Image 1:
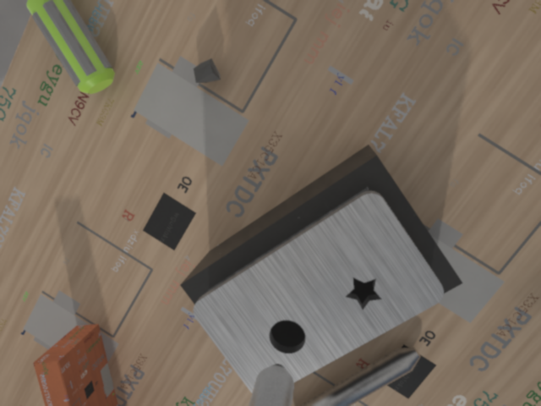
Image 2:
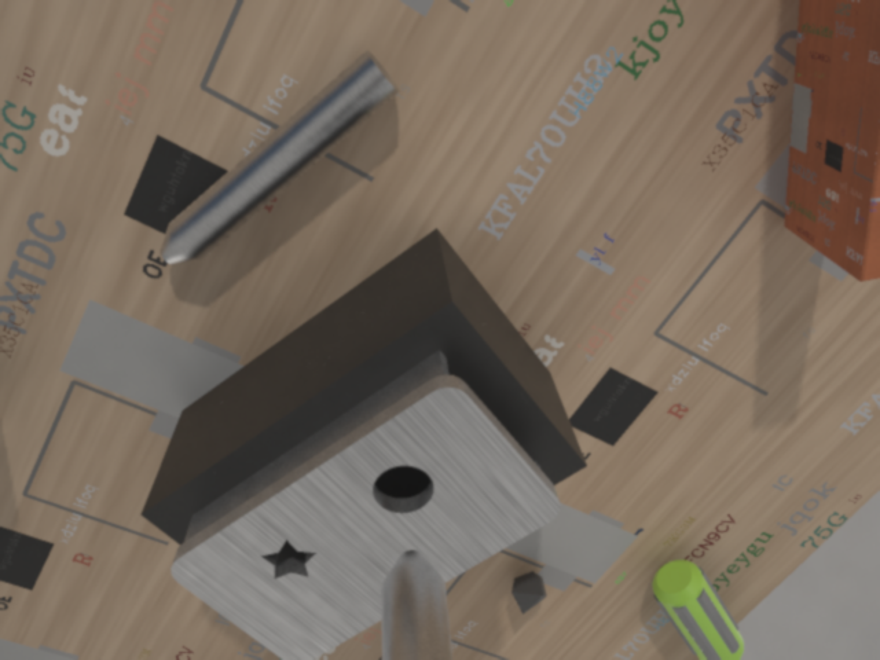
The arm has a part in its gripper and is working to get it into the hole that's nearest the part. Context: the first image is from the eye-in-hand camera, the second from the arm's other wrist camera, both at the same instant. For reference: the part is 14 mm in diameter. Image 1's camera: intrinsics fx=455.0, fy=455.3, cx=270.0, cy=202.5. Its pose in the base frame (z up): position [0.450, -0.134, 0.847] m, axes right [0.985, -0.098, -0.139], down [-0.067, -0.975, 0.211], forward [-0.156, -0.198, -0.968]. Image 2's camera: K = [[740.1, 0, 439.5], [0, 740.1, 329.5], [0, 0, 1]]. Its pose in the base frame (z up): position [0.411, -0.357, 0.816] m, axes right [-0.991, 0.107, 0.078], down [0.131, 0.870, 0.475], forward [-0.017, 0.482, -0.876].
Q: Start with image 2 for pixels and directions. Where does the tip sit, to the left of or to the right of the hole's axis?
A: right
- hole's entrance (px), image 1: (287, 337)
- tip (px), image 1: (277, 370)
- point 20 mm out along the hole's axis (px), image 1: (282, 362)
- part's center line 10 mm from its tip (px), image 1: (274, 386)
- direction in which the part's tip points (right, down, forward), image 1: [0.14, -0.21, 0.97]
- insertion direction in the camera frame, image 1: [0.14, -0.21, 0.97]
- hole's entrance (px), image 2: (403, 489)
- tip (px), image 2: (411, 559)
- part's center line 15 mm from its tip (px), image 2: (414, 613)
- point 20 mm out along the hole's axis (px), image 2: (406, 546)
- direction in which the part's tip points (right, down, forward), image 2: [-0.08, -0.48, 0.88]
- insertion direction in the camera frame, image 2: [-0.08, -0.48, 0.88]
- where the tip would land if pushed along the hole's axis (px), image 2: (407, 487)
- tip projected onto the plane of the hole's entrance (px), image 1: (284, 338)
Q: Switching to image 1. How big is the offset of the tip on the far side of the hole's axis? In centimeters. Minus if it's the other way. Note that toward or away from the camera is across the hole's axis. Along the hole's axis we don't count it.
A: 0.08
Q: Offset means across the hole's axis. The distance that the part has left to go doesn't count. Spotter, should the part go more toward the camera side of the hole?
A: Yes
